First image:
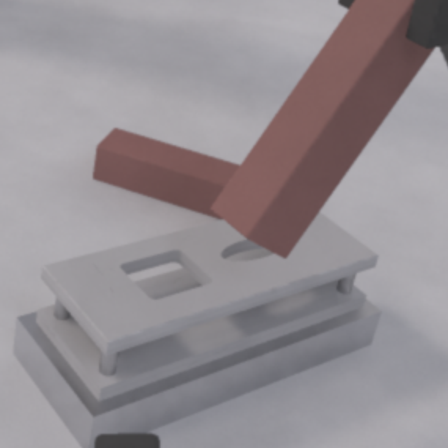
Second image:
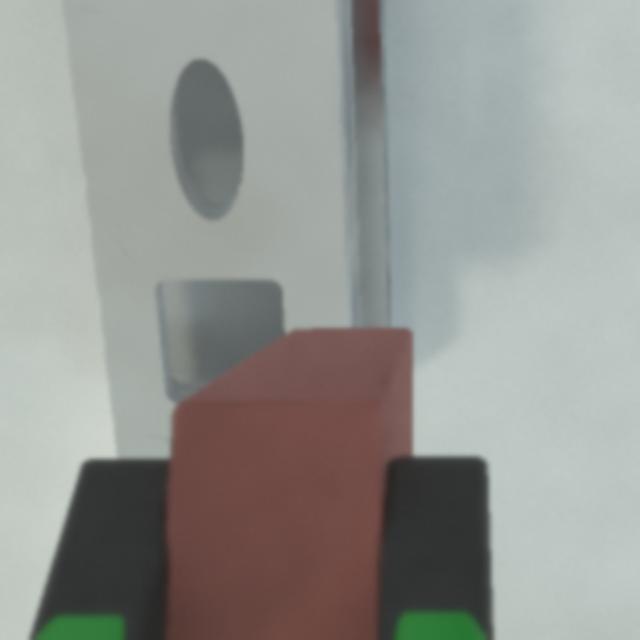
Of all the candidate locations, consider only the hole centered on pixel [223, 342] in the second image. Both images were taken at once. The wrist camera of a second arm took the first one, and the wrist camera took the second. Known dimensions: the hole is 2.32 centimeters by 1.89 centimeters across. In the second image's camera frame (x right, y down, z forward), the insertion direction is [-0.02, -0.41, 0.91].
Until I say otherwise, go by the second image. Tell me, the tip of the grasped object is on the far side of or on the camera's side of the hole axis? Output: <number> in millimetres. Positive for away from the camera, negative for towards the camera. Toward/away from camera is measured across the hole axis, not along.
-12
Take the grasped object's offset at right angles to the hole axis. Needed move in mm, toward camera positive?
-12 mm
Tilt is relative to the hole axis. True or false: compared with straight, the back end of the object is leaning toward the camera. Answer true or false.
true
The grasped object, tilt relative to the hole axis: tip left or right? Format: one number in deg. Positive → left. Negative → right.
-6
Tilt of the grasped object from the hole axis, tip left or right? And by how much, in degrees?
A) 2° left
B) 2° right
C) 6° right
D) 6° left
C
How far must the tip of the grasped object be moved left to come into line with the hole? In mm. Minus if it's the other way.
19
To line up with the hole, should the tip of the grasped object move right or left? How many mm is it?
left, 19 mm
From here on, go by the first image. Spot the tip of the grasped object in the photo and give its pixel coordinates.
(248, 234)
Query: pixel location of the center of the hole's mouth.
(166, 273)
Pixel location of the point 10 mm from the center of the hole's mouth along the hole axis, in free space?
(171, 246)
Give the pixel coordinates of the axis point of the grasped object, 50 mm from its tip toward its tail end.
(352, 85)
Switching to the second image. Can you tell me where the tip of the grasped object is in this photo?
(350, 408)
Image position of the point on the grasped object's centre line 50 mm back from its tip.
(313, 472)
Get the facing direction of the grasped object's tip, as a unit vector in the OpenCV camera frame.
[-0.01, 0.16, 0.99]
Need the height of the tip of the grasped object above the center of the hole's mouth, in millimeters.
25 mm
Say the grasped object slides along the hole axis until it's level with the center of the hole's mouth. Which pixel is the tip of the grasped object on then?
(361, 294)
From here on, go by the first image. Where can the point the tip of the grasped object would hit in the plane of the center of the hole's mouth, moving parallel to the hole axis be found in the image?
(231, 306)
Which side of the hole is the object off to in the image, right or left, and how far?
Right, 21 mm
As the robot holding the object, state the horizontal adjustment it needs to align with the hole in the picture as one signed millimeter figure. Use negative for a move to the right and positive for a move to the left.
+21 mm
